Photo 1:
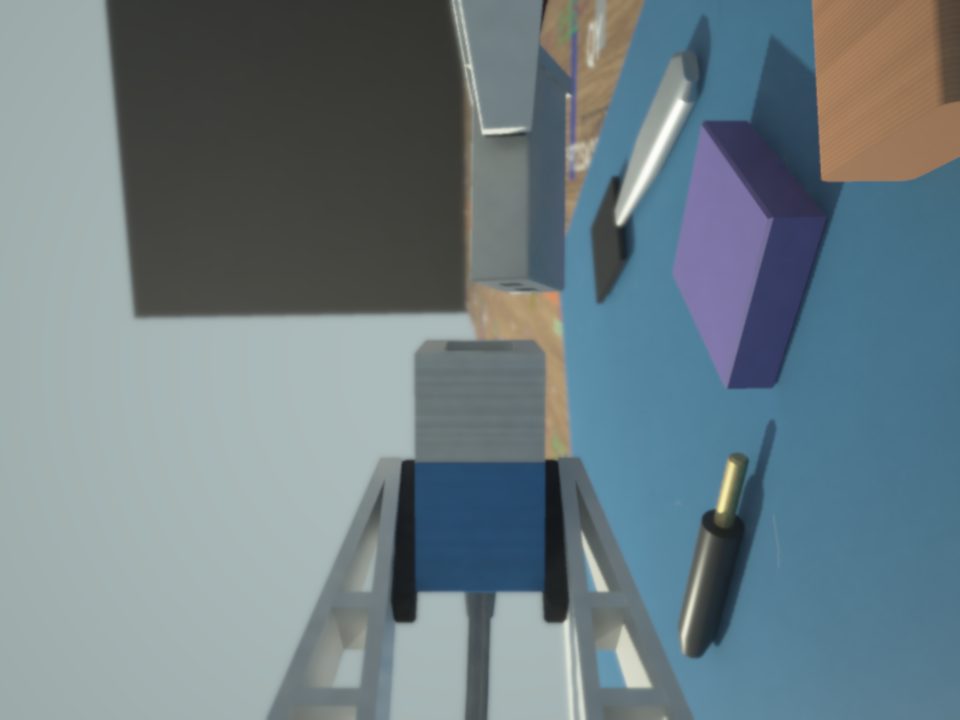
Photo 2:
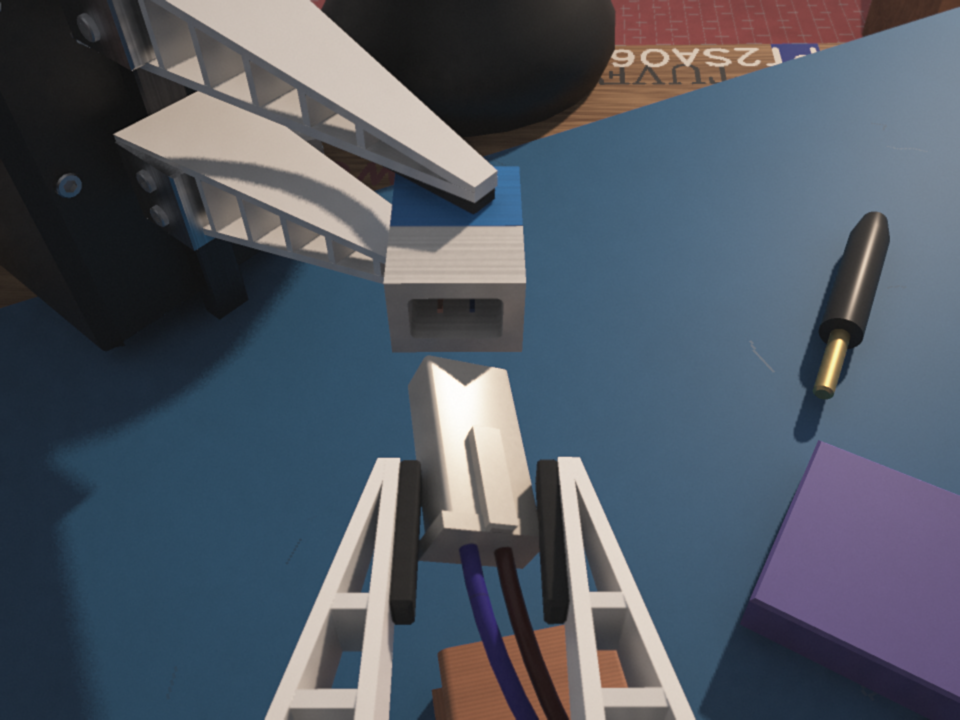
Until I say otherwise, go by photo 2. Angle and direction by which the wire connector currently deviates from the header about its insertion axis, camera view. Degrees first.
25° clockwise
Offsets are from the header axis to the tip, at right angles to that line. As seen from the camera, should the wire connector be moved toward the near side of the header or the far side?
near
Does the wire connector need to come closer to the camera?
Yes.
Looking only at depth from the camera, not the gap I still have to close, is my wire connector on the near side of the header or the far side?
It's on the far side.
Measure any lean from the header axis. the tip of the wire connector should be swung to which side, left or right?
right
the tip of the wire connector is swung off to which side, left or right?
left
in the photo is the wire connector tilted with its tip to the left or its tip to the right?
left
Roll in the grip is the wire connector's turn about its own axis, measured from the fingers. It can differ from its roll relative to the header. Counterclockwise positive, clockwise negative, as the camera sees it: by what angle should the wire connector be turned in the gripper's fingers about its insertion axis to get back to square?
25°
